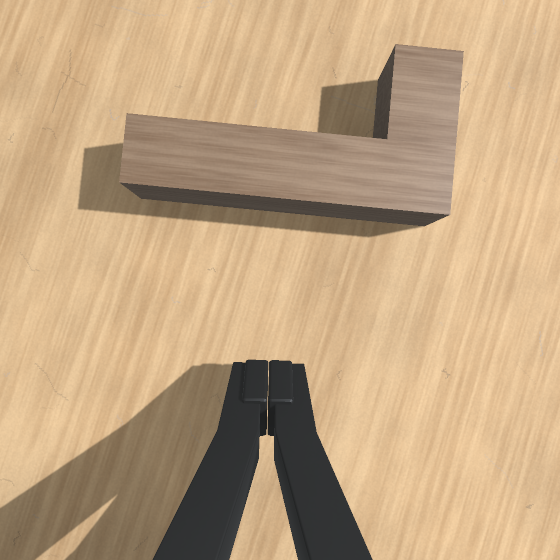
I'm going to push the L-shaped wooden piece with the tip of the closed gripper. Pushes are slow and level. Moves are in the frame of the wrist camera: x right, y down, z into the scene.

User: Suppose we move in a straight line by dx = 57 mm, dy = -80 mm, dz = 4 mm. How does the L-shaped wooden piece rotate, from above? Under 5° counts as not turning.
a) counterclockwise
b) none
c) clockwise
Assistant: a
